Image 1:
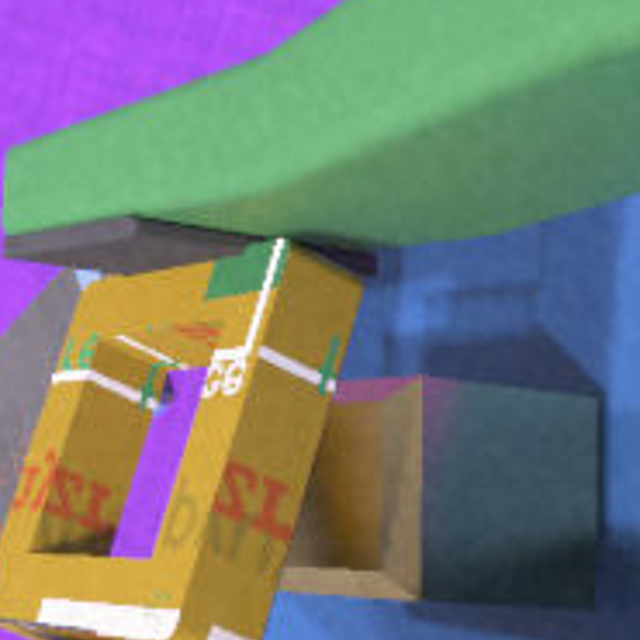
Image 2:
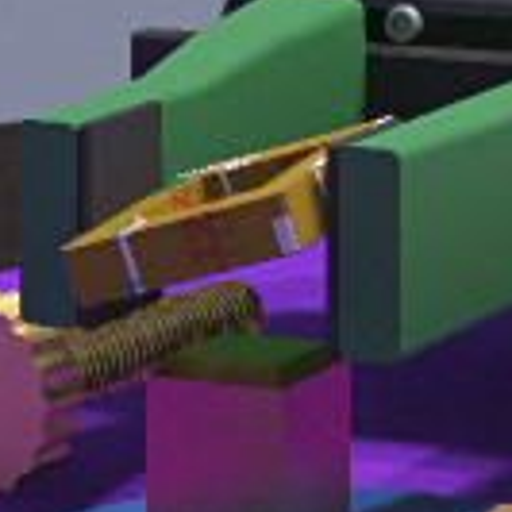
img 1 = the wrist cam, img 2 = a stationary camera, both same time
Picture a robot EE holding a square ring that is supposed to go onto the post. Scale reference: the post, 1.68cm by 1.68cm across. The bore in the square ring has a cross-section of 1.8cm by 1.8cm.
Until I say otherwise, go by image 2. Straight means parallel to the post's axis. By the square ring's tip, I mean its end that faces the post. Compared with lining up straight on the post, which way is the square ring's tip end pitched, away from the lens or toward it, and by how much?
Toward the lens, 1.5°
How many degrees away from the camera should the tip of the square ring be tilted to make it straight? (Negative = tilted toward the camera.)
1.5°
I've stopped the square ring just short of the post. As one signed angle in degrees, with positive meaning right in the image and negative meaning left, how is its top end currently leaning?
-18.9°
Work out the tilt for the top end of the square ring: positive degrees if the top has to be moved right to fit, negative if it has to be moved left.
+18.9°
